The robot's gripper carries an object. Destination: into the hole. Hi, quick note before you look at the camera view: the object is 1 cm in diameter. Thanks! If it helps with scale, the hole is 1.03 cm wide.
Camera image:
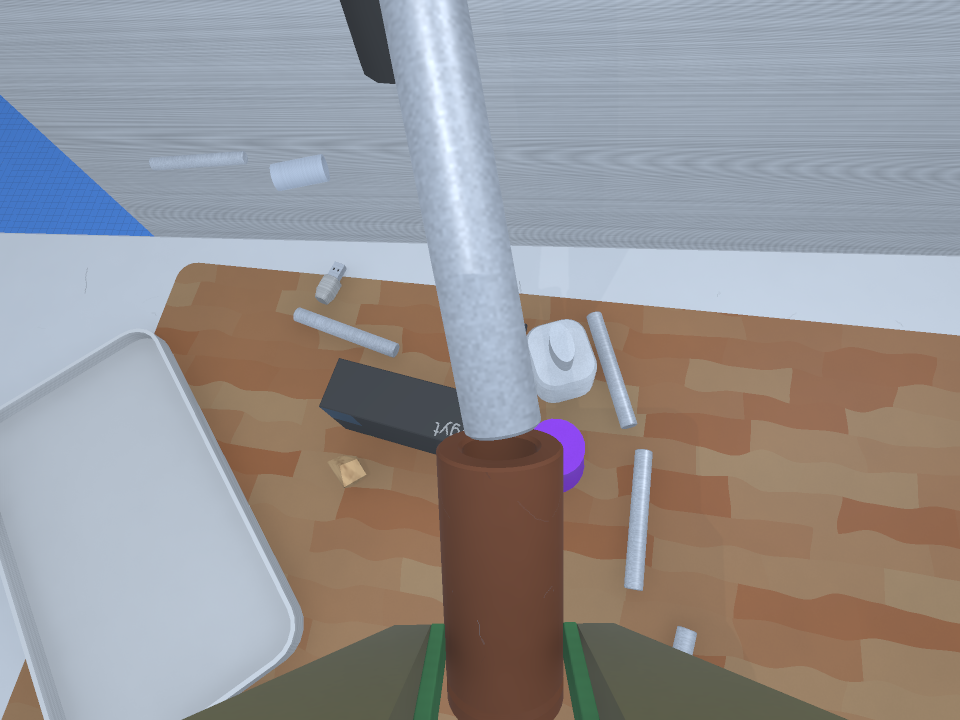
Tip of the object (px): (503, 428)
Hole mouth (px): (499, 444)
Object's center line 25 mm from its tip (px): (466, 234)
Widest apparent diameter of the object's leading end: 69 px
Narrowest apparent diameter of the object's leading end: 19 px
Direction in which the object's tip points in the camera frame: [0.19, 0.97, 0.14]
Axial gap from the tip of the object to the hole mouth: 3 mm
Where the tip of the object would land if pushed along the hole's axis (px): (504, 453)
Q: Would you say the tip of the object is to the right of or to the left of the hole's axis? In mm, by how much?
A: Right, 1 mm
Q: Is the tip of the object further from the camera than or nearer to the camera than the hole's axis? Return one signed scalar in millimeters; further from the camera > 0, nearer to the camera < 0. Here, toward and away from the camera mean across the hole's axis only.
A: -3
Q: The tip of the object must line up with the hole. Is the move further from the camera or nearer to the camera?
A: Further
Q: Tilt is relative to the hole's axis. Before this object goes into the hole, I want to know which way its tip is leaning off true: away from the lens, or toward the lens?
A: Toward the lens
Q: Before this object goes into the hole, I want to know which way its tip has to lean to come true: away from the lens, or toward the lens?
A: Away from the lens
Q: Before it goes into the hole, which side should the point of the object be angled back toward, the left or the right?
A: It should be angled back toward the left.
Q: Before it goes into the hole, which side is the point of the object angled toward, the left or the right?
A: It's angled toward the right.
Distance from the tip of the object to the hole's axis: 3 mm
